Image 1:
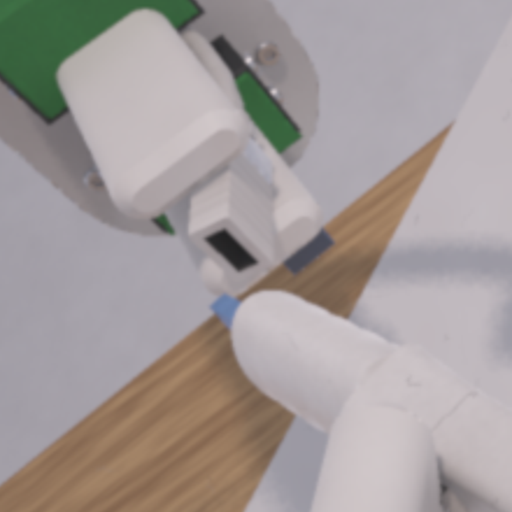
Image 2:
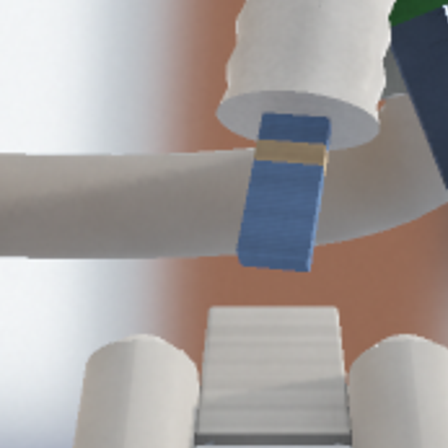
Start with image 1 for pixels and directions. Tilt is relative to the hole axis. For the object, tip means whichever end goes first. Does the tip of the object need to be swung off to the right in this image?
Yes.
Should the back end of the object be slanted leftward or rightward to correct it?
It should be slanted leftward.
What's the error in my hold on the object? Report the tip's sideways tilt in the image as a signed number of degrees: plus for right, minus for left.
-23°
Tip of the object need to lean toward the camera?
Yes
